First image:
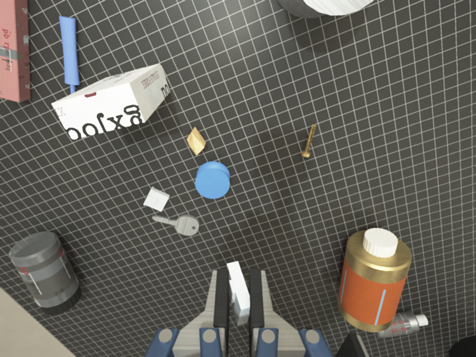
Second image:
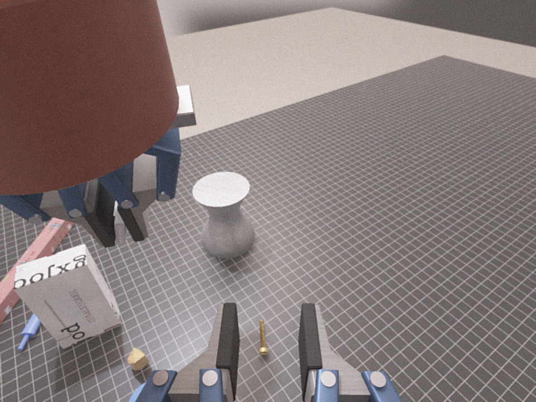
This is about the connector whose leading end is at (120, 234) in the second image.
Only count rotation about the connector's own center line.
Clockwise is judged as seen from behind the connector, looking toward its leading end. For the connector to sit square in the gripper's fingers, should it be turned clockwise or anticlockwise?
clockwise
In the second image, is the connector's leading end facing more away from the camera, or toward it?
toward
